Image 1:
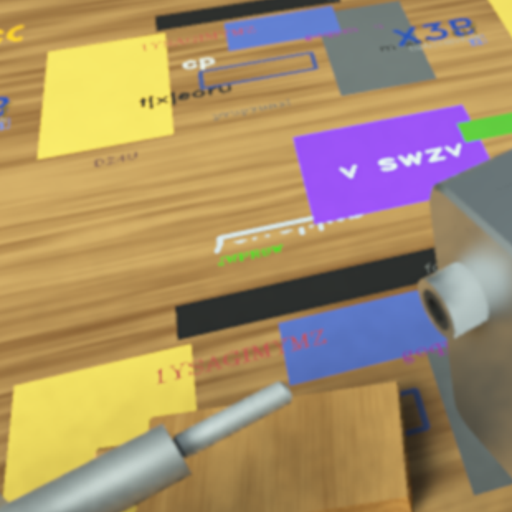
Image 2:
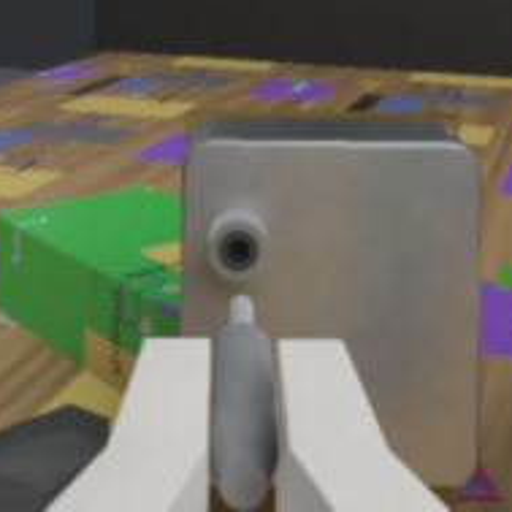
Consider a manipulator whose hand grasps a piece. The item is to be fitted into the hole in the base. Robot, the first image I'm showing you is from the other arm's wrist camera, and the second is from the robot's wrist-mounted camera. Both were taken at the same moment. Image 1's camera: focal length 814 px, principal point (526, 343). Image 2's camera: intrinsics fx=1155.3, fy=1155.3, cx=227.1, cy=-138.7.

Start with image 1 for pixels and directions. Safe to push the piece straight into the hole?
Yes. It's lined up and straight, so slide it straight in.
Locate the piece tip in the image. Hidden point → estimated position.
(287, 390)
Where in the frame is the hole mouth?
(436, 309)
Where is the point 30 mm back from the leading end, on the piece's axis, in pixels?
(96, 492)
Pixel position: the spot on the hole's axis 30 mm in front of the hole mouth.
(274, 395)
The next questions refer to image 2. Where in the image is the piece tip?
(240, 306)
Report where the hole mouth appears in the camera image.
(238, 251)
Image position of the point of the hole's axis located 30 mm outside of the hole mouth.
(239, 311)
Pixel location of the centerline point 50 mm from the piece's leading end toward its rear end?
(243, 461)
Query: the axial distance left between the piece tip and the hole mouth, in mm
28 mm
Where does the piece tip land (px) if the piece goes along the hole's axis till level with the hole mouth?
(239, 251)
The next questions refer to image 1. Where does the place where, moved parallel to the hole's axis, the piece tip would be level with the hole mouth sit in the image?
(436, 310)
